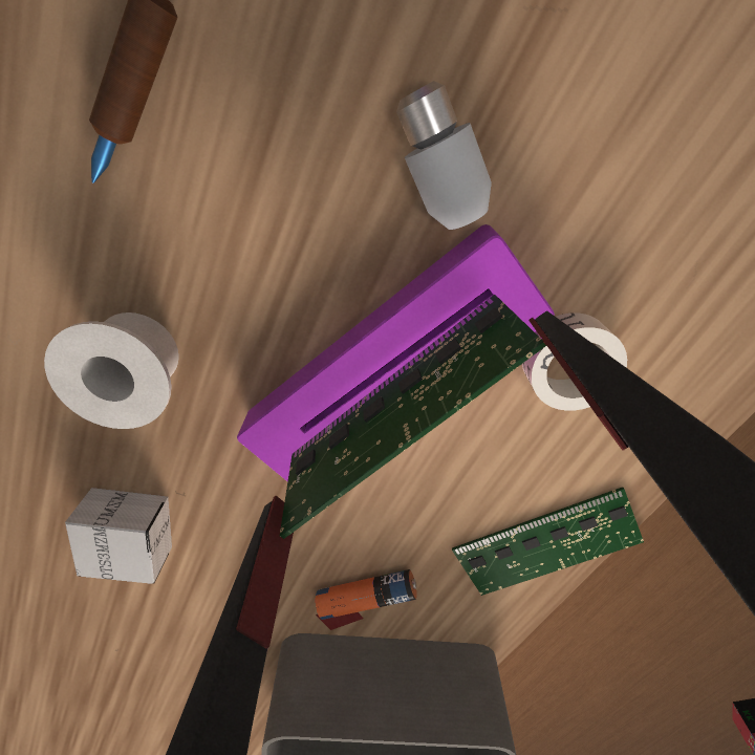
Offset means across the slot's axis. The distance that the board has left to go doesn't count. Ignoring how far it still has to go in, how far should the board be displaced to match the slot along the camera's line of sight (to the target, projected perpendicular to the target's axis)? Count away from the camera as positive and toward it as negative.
+2.8 mm

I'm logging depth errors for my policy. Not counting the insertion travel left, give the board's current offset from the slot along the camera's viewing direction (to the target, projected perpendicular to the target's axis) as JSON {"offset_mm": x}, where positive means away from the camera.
{"offset_mm": -2.8}

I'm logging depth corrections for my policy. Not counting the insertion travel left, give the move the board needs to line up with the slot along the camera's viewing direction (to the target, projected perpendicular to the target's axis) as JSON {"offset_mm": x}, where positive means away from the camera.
{"offset_mm": 2.8}

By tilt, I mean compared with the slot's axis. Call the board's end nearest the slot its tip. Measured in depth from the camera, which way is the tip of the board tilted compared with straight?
Away from the camera

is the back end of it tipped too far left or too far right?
right

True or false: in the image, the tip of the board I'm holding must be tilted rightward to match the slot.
True

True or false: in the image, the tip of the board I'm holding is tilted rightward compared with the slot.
False
